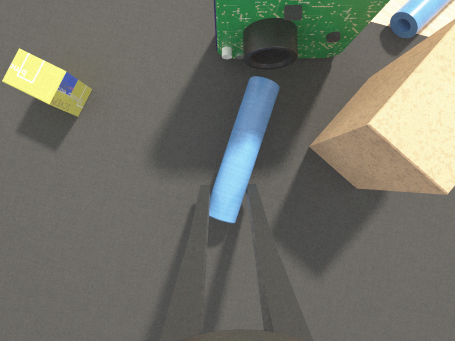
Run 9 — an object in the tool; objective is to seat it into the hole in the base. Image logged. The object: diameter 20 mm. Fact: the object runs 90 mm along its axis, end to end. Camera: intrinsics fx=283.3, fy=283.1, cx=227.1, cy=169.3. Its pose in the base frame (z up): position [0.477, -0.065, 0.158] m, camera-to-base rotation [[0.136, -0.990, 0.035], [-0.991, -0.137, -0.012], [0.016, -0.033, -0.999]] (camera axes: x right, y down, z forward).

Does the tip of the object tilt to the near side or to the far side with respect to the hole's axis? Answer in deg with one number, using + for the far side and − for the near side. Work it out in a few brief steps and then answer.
If it were straight, the object would be seen about 72° from end-on
It's seen about 69° from end-on
Its back end leans 72 - 69 = 3° to the near side, so its tip points to the far side
Final answer: 3

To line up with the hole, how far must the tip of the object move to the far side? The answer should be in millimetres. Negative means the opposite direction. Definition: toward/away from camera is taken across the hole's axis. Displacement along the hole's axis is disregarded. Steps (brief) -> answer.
Tip at [264, 83], hole at [270, 59]
Gap along the axis ≈ 8.6 mm
Pushed straight in, it lands at [264, 70]
Its miss has a component of 10.8 px to the far side
Scale that way ≈ 0.65 px/mm
Offset = 10.8 / 0.65 = 16.6 mm
Final answer: -16.6

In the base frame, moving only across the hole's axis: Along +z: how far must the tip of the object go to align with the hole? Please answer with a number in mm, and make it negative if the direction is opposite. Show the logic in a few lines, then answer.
Move right ≈ 3.8 mm, along [0.15, -0.98, 0.16]
Move to the far side ≈ -16.6 mm, along [0.02, -0.16, -0.99]
z: 3.8 × 0.16 + -16.6 × -0.99 = 17.0 mm
Final answer: 17.0

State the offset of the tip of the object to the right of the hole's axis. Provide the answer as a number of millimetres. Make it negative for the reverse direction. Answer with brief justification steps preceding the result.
Tip at [264, 83], hole at [270, 59]
Gap along the axis ≈ 8.6 mm
Pushed straight in, it lands at [264, 70]
Its miss has a component of 6.3 px left
Scale that way ≈ 1.66 px/mm
Offset = 6.3 / 1.66 = 3.8 mm
Final answer: -3.8

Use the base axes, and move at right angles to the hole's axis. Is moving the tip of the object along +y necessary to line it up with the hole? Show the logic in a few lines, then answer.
Move right ≈ 3.8 mm, along [0.15, -0.98, 0.16]
Move to the far side ≈ -16.6 mm, along [0.02, -0.16, -0.99]
y: 3.8 × -0.98 + -16.6 × -0.16 = -1.1 mm
Final answer: No

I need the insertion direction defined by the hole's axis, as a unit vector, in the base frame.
[0.99, 0.15, 0.00]

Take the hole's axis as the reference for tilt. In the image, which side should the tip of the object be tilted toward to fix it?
Left

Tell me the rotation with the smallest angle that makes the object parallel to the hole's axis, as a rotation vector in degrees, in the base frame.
[0, 0, 19]
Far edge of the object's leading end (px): [264, 89]
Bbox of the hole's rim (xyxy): [250, 50, 289, 66]
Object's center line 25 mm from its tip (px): [252, 120]
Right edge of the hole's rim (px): [289, 58]
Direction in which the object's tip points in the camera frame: [0.32, -0.95, 0.04]
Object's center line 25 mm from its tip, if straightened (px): [264, 122]
